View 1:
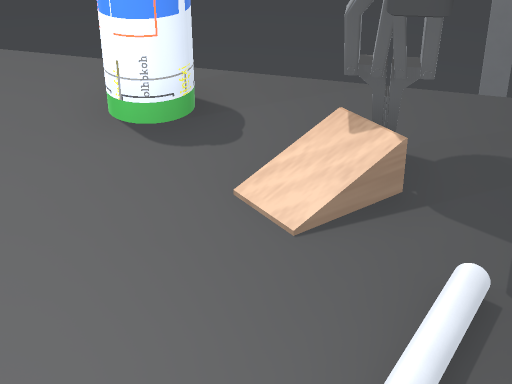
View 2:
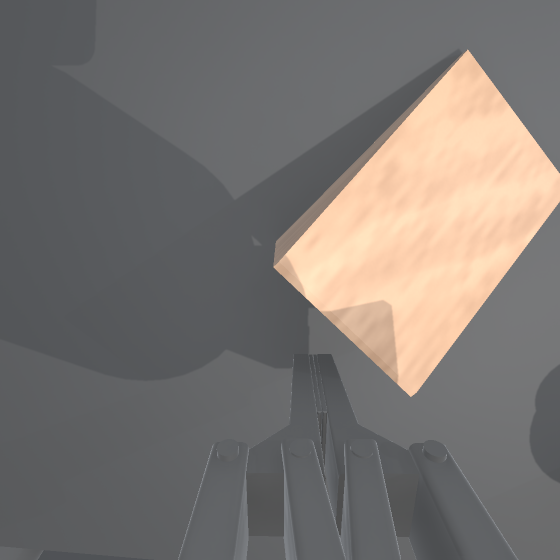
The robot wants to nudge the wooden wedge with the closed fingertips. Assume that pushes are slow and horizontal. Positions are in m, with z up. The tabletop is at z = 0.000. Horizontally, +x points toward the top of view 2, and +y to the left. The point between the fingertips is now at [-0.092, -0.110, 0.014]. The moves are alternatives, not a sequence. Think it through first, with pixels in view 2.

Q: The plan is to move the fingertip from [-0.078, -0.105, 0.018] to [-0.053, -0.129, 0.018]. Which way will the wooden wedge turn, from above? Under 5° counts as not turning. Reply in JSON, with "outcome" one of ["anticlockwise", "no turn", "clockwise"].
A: Center of mass: [401, 244]
Path: [296, 346] to [382, 269]
Looking along the push, its line passes 0.001 m left of the center of mass.
That leaves almost no lever to turn it.
Answer: {"outcome": "no turn"}

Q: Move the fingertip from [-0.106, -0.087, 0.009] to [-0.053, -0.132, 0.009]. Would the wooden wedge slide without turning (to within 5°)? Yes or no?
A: Center of mass: [401, 244]
Path: [245, 401] to [381, 262]
The line of the push goes through the center of mass.
That leaves almost no lever to turn it.
Answer: Yes
